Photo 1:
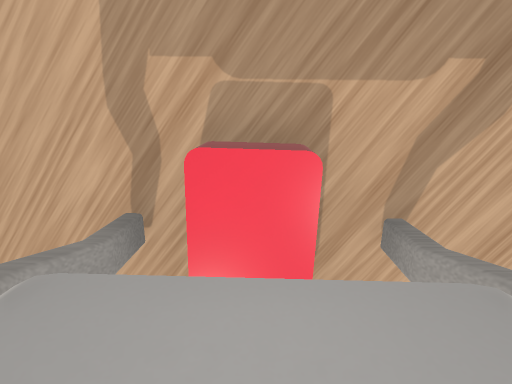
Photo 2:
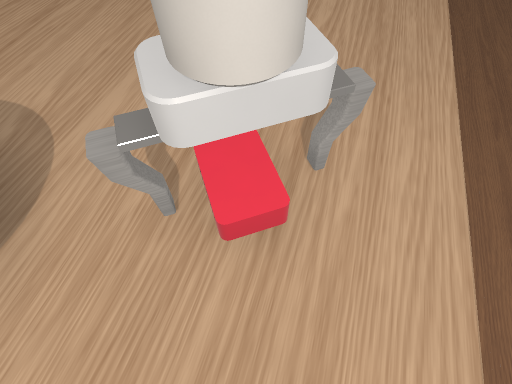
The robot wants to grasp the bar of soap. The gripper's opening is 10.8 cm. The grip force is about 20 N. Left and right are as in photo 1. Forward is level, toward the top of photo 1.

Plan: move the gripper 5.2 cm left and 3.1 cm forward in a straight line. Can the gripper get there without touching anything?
No.
